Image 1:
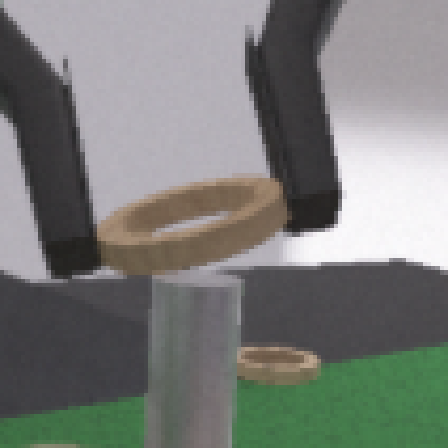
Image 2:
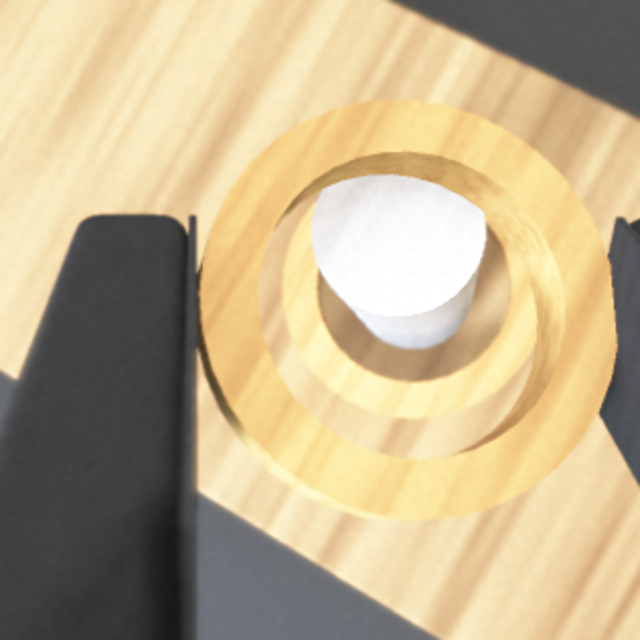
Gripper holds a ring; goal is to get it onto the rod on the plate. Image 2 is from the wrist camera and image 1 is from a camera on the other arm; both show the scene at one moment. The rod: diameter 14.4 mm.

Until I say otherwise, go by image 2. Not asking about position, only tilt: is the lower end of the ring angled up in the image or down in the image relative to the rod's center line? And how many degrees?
7 deg down
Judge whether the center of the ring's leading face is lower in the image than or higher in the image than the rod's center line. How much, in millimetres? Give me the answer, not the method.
7.6 mm lower
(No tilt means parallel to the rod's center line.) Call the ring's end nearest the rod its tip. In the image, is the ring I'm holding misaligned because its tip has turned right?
No
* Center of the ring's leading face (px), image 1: (195, 238)
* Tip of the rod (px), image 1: (197, 278)
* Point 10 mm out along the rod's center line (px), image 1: (201, 215)
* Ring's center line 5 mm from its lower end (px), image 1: (188, 209)
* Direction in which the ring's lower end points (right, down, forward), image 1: [0.23, 0.89, 0.39]
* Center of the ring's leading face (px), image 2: (395, 315)
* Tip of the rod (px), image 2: (397, 229)
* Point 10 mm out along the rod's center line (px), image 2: (390, 207)
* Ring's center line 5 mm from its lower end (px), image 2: (413, 301)
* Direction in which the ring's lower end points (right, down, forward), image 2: [-0.13, 0.22, 0.97]
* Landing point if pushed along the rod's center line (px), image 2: (398, 321)
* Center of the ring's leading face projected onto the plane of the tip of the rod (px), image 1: (193, 269)
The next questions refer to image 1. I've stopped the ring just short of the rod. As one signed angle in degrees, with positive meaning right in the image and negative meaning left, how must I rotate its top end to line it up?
17°
